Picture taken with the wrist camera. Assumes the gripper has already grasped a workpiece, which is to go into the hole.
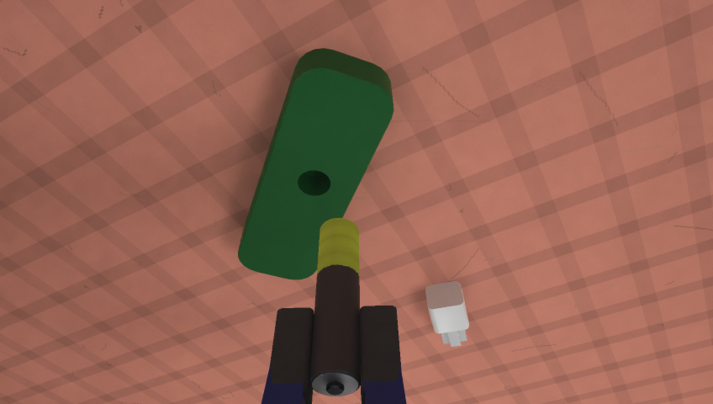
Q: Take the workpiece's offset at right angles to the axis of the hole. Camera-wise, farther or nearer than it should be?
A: Nearer

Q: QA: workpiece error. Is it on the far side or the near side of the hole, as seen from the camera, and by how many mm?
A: Near side, 19.4 mm
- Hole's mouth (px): [314, 183]
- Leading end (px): [339, 230]
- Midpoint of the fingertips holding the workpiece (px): [337, 318]
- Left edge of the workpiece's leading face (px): [320, 229]
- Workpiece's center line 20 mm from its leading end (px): [337, 290]
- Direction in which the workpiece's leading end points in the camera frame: [0.00, -0.66, 0.75]
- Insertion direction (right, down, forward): [0.00, -0.66, 0.75]
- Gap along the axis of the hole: 42.1 mm
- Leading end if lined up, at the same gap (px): [305, 275]
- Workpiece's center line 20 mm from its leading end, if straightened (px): [337, 290]
